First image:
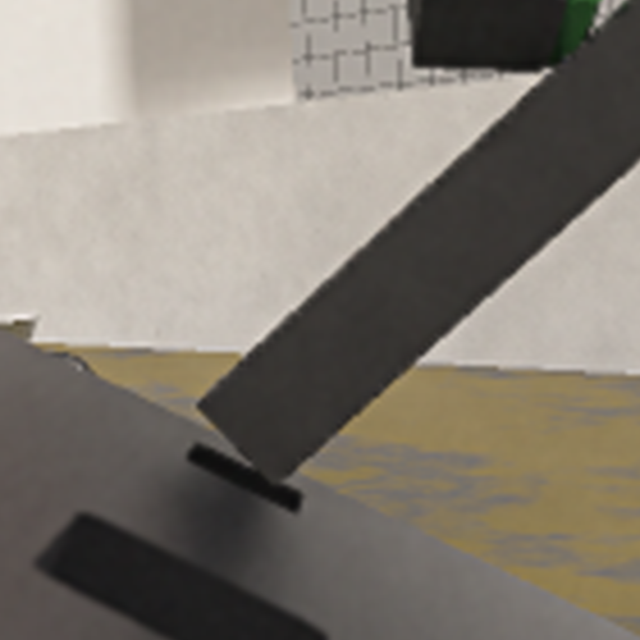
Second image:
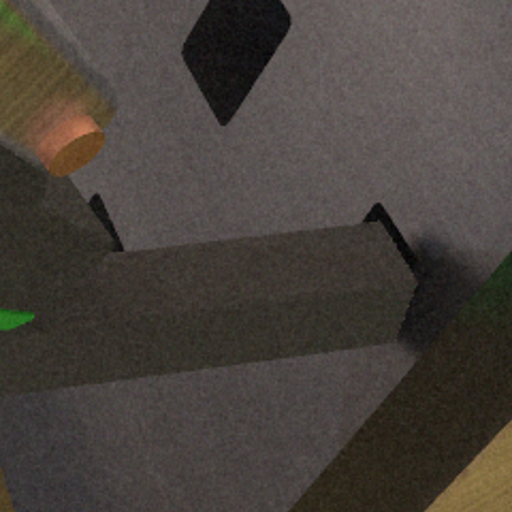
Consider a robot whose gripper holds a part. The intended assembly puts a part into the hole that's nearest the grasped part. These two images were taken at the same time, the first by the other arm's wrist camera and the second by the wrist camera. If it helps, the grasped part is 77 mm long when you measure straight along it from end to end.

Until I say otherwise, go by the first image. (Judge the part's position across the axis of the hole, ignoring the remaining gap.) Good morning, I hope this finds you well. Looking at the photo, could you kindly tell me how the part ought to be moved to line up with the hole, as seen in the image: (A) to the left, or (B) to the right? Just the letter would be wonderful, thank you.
B
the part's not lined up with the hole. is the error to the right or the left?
to the left
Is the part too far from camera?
Yes
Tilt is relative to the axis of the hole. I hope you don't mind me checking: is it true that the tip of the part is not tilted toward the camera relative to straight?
Yes
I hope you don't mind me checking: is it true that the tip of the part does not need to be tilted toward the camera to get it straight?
No
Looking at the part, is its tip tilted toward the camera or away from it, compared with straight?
away
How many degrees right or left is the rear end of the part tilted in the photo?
21° right.
